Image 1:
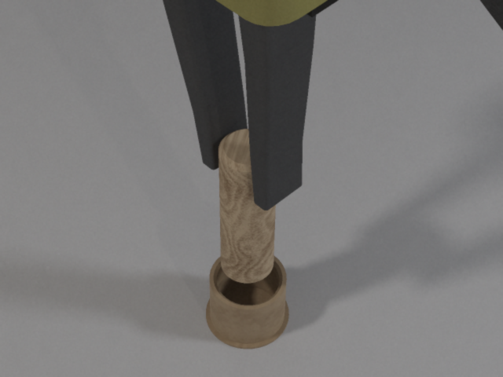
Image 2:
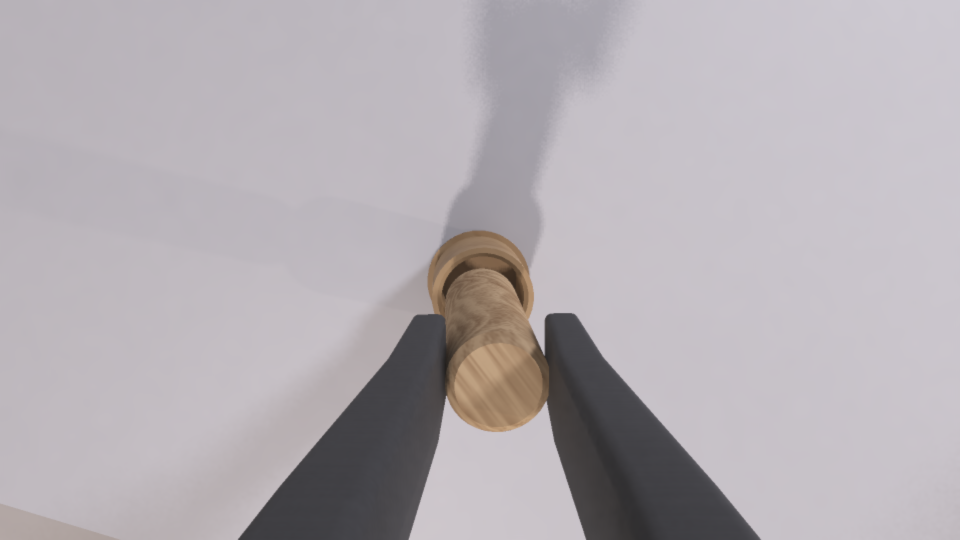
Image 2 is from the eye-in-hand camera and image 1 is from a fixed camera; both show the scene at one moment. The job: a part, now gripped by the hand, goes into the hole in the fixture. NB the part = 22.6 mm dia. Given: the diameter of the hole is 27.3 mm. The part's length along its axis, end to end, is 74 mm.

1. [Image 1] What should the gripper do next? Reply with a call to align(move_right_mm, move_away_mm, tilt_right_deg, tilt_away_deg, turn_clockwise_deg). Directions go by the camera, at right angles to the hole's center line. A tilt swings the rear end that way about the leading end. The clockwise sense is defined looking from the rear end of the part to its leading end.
align(0.5, -1.1, 0, 0, 0)
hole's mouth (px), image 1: [248, 277]
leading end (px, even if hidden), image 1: [247, 264]
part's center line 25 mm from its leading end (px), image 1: [247, 227]
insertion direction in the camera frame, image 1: [-0.01, 0.65, 0.76]
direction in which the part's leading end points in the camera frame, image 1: [-0.01, 0.66, 0.75]
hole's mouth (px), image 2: [483, 298]
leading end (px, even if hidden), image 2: [481, 302]
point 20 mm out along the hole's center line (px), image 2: [487, 313]
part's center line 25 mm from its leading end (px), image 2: [485, 323]
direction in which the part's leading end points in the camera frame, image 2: [-0.05, -0.19, 0.98]
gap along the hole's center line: 8 mm
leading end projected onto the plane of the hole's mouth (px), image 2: [479, 296]
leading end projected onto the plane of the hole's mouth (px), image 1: [246, 275]
